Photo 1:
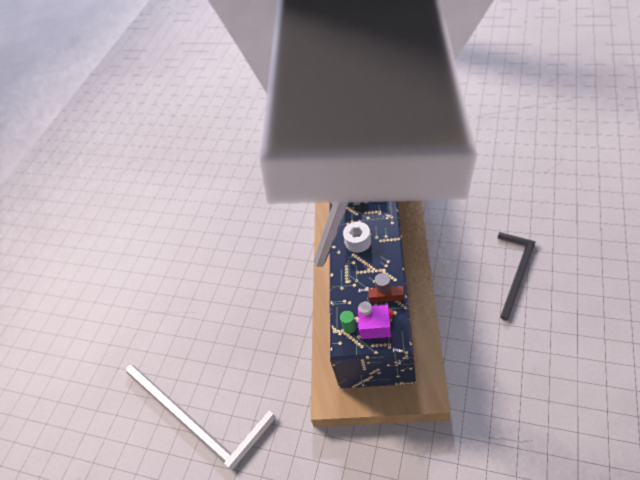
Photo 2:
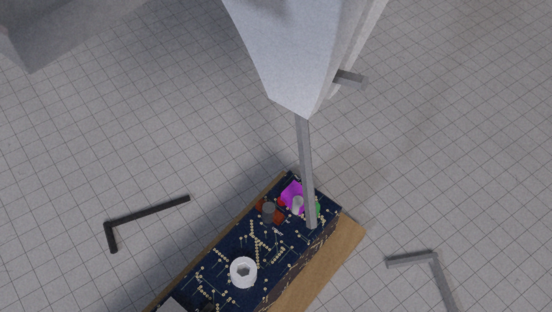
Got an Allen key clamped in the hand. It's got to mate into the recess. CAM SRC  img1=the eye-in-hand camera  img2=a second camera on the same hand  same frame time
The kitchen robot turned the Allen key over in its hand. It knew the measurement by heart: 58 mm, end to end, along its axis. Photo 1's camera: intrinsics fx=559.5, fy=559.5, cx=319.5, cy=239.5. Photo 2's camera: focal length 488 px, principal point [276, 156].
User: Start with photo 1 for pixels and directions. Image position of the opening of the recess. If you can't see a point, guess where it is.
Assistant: [356, 232]
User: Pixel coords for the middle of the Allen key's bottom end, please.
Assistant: [319, 262]
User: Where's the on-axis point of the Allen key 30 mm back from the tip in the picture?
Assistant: [338, 208]
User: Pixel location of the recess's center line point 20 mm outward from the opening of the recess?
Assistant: [348, 191]
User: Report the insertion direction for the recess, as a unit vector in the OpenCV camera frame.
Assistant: [0.17, 0.61, 0.77]
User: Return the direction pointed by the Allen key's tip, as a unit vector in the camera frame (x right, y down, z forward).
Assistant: [-0.17, 0.49, 0.86]
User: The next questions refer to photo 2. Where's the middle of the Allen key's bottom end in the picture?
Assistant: [311, 225]
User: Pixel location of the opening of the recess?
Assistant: [243, 269]
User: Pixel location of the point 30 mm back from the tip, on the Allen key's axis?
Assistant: [304, 150]
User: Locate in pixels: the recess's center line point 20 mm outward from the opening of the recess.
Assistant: [242, 244]
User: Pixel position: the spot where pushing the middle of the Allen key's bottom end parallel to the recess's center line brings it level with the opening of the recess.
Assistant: [307, 242]
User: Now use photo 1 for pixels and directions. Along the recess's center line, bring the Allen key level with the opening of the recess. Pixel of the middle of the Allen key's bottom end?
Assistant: [326, 286]
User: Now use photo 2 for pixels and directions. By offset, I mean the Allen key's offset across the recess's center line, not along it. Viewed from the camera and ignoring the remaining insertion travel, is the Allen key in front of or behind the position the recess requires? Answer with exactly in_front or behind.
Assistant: behind
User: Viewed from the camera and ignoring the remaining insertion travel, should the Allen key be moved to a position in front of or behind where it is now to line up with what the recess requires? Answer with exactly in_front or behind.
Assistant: in_front
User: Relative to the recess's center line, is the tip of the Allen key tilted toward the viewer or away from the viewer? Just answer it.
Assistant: Toward
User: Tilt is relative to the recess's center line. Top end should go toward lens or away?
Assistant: toward
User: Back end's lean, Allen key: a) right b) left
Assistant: b
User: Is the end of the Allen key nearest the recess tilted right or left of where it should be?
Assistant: right
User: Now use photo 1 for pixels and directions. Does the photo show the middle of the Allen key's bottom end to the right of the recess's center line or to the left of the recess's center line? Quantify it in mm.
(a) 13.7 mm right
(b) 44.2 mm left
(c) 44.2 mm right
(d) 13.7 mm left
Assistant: d
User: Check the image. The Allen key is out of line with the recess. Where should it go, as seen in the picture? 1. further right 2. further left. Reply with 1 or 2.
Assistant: 1
